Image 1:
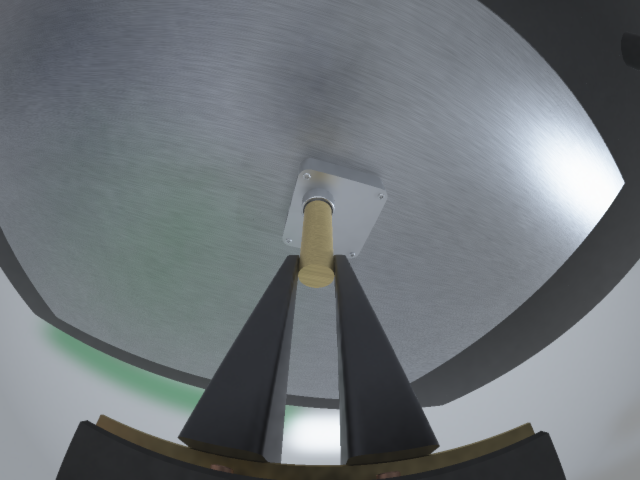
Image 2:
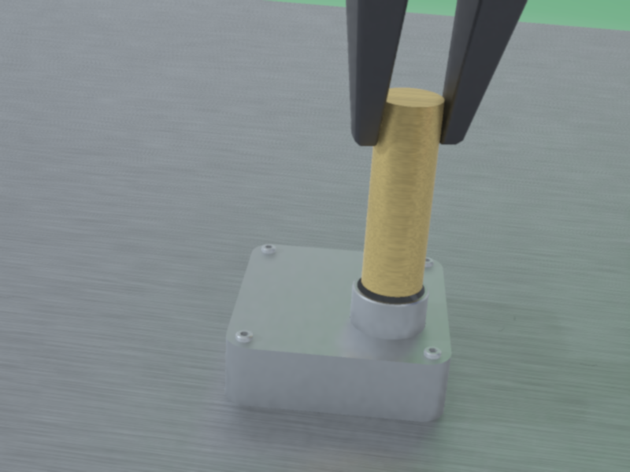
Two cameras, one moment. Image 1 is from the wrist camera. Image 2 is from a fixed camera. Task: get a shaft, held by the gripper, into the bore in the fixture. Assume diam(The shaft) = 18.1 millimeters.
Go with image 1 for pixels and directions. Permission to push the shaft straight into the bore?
Yes. It's lined up and straight, so slide it straight in.
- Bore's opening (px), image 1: (317, 211)
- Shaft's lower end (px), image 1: (317, 212)
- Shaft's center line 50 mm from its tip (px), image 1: (316, 267)
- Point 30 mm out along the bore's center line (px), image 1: (317, 240)
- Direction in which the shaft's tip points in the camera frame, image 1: [0.01, -0.65, 0.76]
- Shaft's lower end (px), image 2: (391, 282)
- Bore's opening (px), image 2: (390, 286)
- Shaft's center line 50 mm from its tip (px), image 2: (408, 119)
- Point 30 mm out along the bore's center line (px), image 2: (400, 192)
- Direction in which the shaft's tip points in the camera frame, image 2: [-0.06, 0.91, 0.42]
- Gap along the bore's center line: 2 mm
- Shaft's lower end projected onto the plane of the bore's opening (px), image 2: (391, 287)
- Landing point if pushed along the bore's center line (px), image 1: (317, 210)
